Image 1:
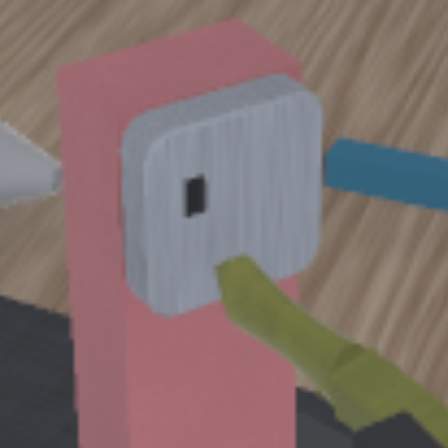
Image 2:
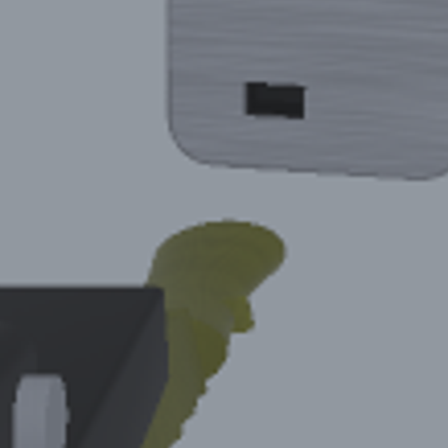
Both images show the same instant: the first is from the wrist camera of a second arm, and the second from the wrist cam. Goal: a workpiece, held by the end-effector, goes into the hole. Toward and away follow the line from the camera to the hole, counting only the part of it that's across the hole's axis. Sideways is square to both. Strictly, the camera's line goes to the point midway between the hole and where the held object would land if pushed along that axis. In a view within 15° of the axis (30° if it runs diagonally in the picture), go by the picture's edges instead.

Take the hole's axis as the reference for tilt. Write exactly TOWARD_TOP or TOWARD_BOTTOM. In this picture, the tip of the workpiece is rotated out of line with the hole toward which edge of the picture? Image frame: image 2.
TOWARD_BOTTOM
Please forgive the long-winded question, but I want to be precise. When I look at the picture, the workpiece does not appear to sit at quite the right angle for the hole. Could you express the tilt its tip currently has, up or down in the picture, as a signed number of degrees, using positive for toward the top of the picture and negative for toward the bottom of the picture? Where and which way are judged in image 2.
-2.0°
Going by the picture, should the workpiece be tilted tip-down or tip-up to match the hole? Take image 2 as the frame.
tip-up
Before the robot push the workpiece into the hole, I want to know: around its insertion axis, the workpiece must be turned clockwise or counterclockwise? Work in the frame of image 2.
Clockwise
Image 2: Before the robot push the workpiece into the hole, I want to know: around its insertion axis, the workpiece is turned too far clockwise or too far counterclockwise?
Too far counterclockwise
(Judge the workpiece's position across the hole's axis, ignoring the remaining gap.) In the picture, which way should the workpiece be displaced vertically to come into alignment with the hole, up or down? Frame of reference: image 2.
Up
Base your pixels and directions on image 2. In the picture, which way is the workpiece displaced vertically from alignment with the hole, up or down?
Down
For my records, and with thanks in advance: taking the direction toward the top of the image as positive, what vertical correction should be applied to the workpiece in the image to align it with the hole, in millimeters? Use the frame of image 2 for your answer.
+8 mm
